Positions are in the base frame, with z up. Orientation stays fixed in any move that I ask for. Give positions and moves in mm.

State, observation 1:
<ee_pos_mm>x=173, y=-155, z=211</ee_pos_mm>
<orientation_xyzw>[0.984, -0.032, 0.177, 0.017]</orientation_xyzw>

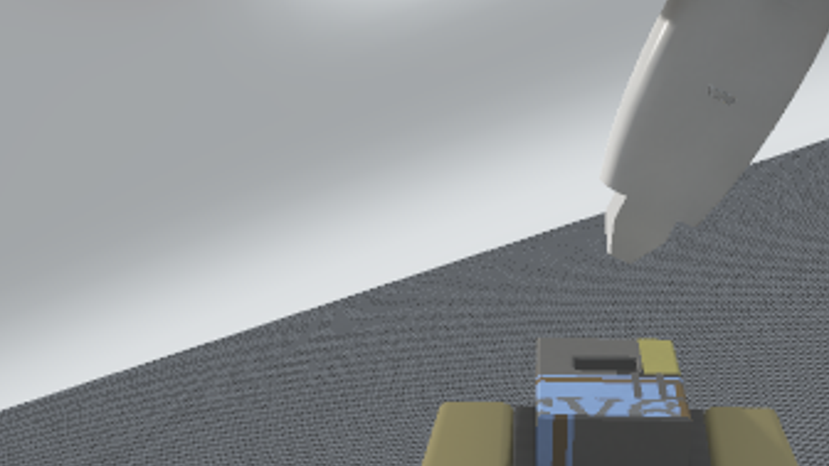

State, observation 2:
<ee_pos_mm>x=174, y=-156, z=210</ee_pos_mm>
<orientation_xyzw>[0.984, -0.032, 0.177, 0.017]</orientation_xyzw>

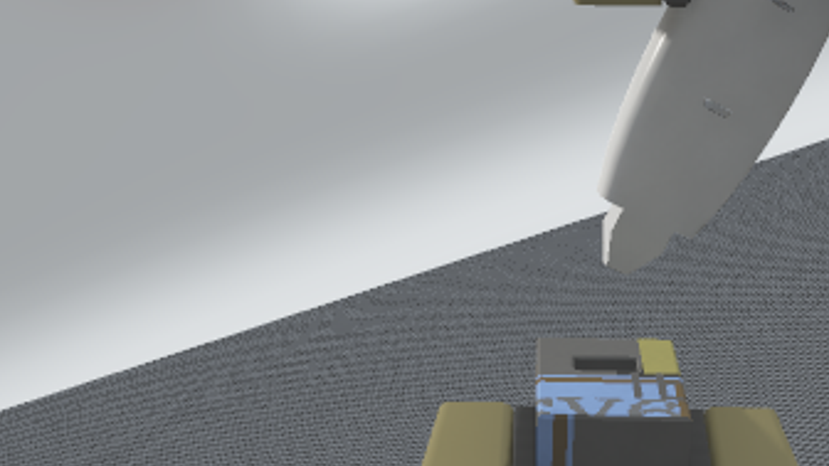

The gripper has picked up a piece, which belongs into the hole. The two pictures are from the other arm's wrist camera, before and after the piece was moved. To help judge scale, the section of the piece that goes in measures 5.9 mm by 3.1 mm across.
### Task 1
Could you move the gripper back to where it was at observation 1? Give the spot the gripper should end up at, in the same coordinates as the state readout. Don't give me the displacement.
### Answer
x=173, y=-155, z=211

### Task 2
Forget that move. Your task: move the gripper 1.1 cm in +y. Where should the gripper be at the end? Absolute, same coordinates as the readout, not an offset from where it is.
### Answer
x=174, y=-145, z=210
